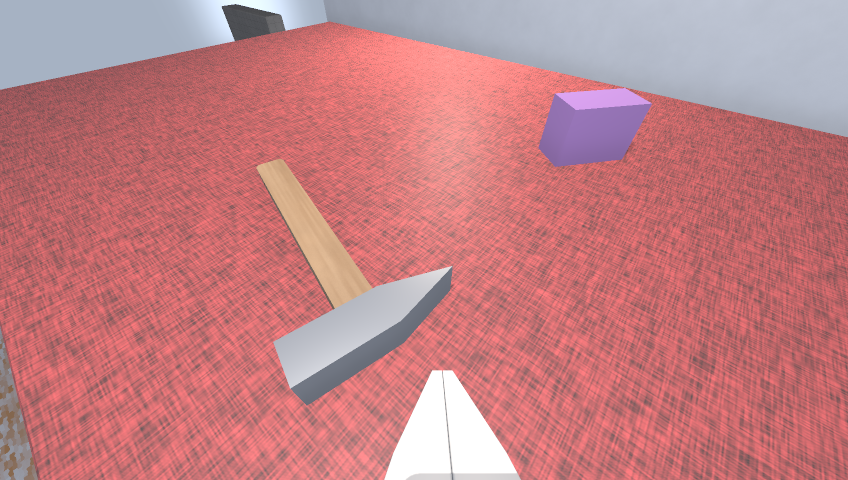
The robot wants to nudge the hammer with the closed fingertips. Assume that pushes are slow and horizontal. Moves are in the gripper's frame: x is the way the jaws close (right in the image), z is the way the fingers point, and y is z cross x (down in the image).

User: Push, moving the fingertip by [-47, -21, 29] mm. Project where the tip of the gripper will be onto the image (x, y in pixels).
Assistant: [365, 319]

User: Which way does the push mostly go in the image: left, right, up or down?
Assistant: left

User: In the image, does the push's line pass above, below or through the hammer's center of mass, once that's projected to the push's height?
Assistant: Through it

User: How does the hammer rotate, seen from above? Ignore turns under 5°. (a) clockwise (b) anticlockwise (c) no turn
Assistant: c
